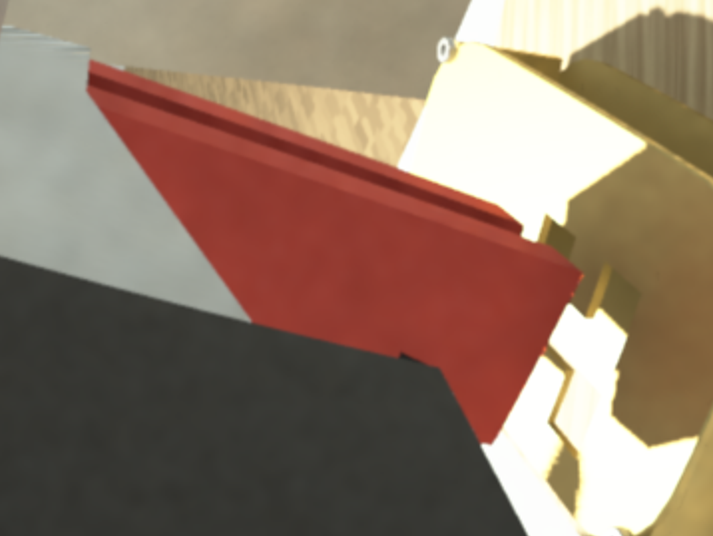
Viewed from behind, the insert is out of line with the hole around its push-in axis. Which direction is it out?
Counterclockwise
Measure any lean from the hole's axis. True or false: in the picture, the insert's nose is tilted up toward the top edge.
False
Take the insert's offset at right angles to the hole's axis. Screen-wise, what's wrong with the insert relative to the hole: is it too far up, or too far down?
It's too far up on the screen.
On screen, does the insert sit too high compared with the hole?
Yes
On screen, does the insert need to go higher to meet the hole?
No
